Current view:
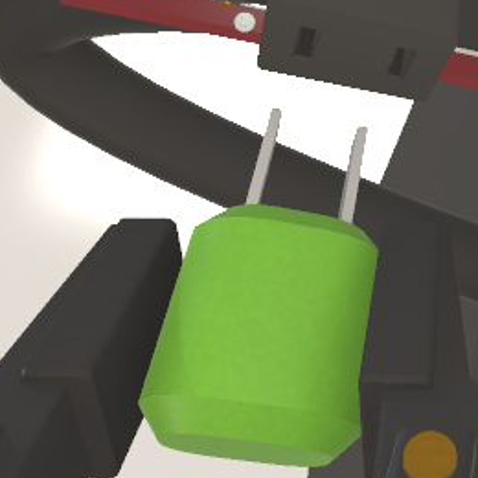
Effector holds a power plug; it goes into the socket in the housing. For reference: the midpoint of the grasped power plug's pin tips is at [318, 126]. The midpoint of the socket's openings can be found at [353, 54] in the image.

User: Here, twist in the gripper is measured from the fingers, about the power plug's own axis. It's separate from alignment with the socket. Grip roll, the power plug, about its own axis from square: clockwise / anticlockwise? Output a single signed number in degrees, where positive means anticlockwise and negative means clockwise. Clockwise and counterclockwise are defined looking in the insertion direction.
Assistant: -15
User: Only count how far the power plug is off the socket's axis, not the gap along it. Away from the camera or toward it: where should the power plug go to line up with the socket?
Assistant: Toward it
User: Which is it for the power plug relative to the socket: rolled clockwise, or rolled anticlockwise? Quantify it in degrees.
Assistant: Anticlockwise, 2°
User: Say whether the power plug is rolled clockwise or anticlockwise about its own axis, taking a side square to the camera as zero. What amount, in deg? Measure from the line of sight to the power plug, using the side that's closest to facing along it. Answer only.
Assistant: Clockwise, 1°
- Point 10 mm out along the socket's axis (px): [343, 120]
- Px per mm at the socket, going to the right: 7.6
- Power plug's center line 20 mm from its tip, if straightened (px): [294, 259]
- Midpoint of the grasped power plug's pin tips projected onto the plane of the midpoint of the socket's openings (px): [320, 114]
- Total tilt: 2°
